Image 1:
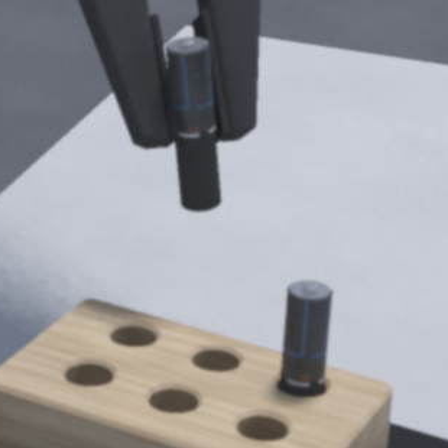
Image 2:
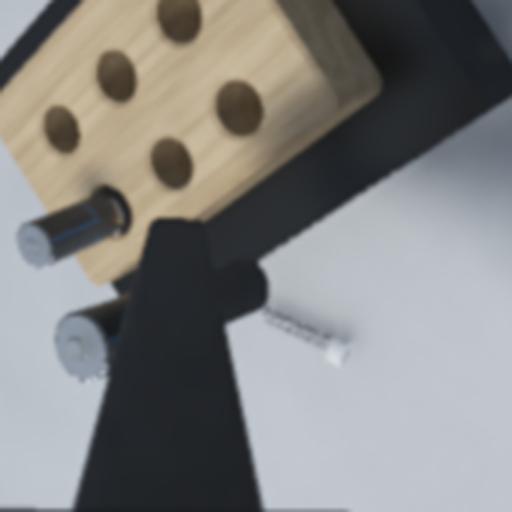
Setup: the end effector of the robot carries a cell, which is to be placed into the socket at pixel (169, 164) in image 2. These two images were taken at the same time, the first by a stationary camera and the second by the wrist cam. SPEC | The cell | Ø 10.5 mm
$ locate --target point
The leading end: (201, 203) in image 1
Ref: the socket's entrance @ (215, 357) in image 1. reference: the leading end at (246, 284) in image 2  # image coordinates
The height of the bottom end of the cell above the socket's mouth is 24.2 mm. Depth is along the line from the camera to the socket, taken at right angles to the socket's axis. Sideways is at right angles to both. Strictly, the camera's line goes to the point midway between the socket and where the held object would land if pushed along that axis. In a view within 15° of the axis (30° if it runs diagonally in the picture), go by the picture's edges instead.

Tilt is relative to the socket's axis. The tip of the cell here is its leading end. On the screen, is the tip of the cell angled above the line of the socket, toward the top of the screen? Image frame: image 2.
No
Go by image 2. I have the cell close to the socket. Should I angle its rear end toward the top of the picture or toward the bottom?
Bottom
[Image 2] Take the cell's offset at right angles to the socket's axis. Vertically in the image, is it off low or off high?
Low
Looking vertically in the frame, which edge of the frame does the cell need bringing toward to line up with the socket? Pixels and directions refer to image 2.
The top edge
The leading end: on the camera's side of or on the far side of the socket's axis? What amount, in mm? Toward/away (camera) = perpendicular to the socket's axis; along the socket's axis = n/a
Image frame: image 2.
Camera's side, 24.2 mm
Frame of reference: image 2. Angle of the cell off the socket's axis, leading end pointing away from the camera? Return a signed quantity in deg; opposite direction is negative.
+4.2
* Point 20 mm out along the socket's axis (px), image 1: (220, 283)
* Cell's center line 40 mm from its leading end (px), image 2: (98, 340)
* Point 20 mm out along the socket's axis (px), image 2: (108, 189)
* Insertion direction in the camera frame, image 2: [0.55, -0.31, 0.78]
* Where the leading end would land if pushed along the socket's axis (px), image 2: (311, 243)
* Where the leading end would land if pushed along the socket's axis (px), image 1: (196, 288)
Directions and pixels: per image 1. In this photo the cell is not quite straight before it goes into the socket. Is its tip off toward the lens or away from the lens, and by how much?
Away from the lens, 4.1°
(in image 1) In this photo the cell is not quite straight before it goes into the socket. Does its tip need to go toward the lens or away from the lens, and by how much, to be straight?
Toward the lens, 4.1°
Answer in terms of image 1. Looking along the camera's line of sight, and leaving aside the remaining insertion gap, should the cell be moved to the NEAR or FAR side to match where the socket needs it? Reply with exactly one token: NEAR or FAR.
NEAR
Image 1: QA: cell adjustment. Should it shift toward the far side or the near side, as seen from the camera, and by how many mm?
Near side, 36.4 mm
